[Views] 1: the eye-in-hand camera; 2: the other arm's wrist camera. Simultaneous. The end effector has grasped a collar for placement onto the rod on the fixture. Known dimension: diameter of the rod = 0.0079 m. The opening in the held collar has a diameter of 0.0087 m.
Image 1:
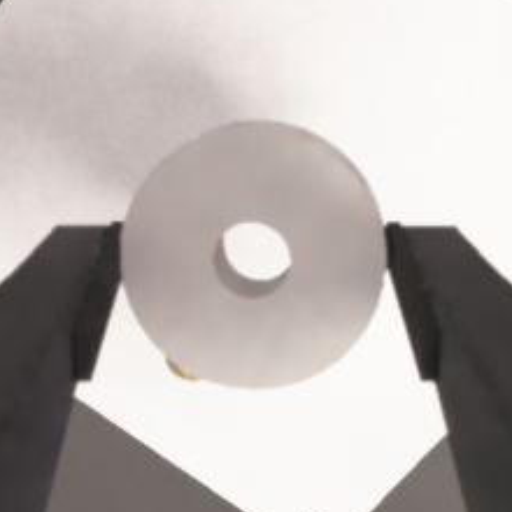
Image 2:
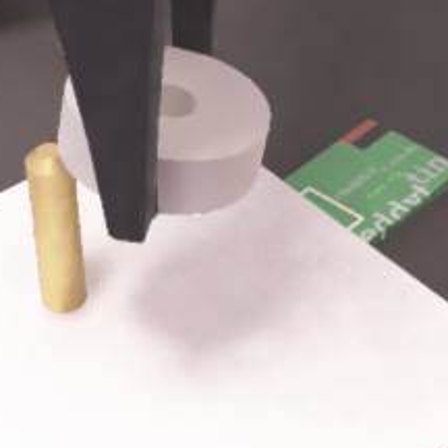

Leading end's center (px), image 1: [260, 244]
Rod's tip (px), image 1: [192, 362]
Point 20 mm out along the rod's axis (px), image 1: [183, 438]
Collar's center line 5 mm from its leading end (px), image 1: [255, 252]
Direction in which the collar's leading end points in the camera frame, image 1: [0.11, -0.16, 0.98]
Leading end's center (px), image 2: [158, 154]
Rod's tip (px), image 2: [48, 151]
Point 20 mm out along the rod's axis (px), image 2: [38, 48]
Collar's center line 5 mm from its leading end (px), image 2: [163, 127]
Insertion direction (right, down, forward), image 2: [0.01, 0.78, 0.62]
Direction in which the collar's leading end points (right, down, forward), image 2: [-0.18, 0.81, 0.56]
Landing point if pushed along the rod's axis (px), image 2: [161, 203]
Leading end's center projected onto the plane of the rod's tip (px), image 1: [259, 218]

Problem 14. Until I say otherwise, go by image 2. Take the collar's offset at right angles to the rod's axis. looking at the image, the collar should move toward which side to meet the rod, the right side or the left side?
the left side

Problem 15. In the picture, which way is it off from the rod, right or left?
right

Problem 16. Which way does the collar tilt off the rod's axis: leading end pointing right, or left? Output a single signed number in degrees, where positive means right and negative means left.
-11

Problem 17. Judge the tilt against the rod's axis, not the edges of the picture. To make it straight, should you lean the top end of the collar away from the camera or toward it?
toward

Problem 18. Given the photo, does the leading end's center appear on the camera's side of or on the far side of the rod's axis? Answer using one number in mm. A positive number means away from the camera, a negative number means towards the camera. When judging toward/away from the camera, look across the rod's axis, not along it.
-15.1
